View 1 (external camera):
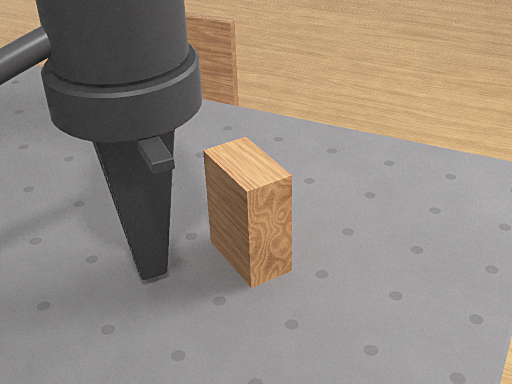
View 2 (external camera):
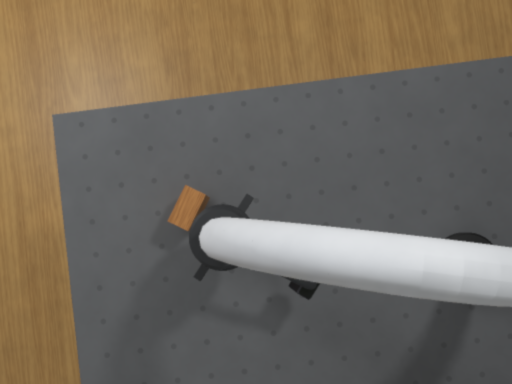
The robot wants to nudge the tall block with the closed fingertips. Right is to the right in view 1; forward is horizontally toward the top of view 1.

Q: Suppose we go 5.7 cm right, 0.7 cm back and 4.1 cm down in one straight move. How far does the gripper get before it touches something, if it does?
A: About 1.2 cm
